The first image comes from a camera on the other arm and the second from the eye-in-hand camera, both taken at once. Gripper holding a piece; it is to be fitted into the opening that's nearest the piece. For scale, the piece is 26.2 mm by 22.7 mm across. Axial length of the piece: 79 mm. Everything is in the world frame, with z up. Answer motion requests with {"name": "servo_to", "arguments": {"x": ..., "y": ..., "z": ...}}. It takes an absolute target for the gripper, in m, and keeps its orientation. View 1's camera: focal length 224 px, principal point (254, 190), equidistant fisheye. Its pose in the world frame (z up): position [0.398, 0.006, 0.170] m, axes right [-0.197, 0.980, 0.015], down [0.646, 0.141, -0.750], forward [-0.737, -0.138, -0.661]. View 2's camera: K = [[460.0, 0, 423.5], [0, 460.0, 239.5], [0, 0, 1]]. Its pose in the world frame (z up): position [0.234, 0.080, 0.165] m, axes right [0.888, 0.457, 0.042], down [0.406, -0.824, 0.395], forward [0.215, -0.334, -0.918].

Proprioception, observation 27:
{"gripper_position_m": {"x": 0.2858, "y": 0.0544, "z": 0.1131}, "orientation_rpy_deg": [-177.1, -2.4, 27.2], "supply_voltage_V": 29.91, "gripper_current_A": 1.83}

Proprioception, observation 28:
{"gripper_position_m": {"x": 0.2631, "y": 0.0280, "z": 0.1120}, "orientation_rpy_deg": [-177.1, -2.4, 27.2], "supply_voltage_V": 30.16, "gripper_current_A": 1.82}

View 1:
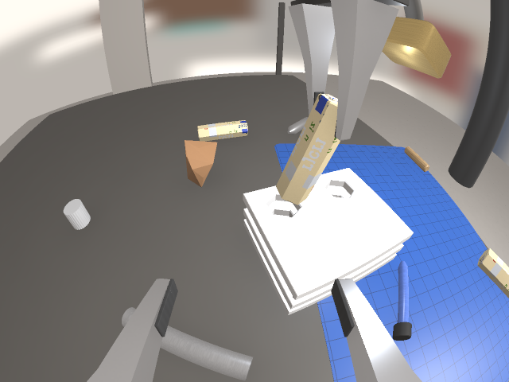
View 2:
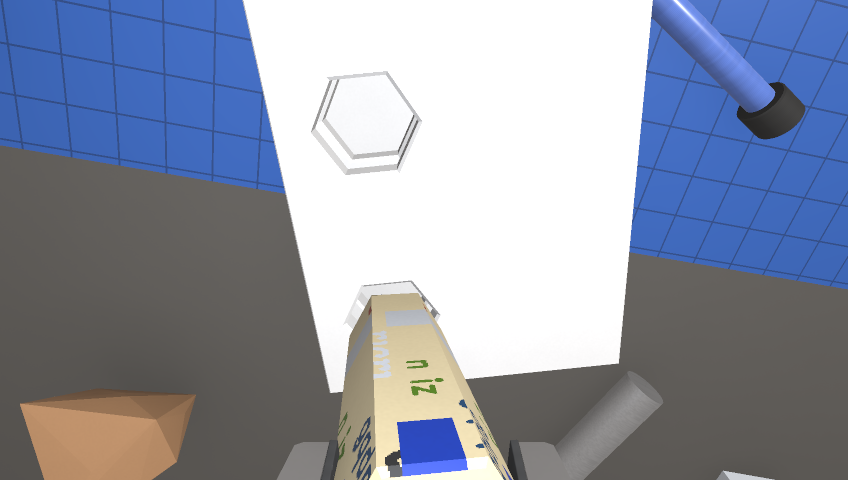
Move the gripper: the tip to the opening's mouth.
{"name": "servo_to", "arguments": {"x": 0.2636, "y": 0.0235, "z": 0.0994}}
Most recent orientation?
[-177.1, -2.4, 27.2]
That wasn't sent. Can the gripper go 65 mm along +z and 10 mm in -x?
{"name": "servo_to", "arguments": {"x": 0.2531, "y": 0.0280, "z": 0.1770}}
